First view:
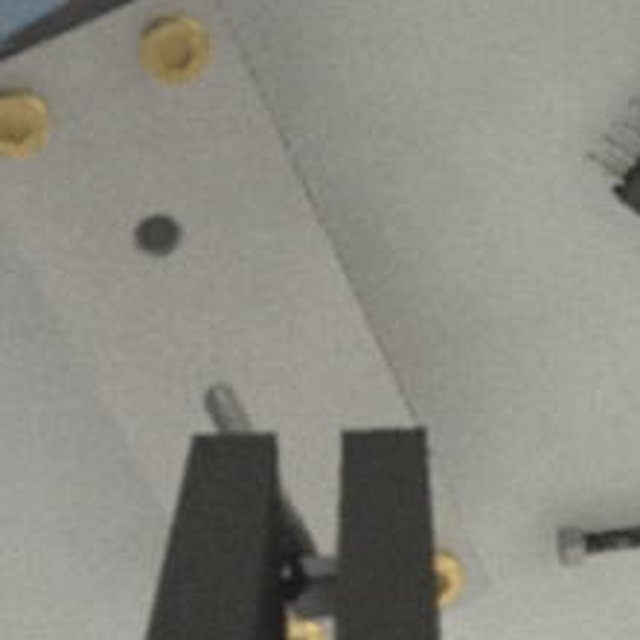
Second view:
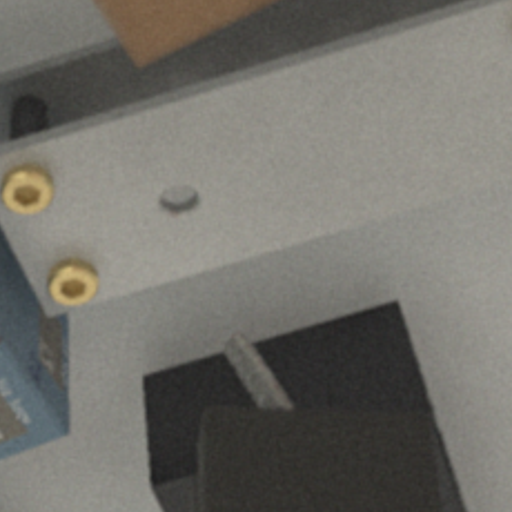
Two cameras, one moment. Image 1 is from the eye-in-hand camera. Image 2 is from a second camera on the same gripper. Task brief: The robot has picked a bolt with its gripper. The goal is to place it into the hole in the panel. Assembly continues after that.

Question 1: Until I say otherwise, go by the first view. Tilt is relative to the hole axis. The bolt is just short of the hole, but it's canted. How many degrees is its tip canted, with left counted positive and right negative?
+10°

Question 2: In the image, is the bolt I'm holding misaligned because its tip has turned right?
No

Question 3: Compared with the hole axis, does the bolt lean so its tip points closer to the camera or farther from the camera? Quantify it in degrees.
Closer, 15 degrees

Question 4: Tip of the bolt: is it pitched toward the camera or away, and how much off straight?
Toward, 15°

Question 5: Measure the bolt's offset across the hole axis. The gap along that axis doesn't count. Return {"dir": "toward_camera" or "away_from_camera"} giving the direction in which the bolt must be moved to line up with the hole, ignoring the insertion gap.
{"dir": "toward_camera"}

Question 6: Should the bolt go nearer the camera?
Yes

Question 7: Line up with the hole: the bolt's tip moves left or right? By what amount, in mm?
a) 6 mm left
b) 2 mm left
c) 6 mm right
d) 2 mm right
b

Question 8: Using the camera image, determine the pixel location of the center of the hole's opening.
(158, 238)

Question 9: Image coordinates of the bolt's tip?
(217, 395)

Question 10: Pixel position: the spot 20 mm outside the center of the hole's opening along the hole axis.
(173, 321)

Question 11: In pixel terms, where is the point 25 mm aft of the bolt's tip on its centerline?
(321, 597)

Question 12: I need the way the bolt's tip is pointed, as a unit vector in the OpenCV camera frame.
[-0.38, -0.54, 0.75]

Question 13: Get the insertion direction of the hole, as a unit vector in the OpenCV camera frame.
[-0.18, -0.37, 0.91]

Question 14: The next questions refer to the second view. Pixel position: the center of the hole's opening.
(179, 201)

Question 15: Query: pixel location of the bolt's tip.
(235, 343)

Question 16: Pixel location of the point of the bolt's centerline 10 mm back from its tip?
(269, 396)

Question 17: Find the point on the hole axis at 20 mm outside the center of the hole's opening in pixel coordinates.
(192, 313)

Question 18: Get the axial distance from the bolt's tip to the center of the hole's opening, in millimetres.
28 mm

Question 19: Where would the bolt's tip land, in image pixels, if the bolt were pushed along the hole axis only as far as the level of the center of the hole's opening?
(210, 183)

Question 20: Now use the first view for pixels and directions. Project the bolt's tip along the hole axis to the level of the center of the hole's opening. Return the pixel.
(190, 270)
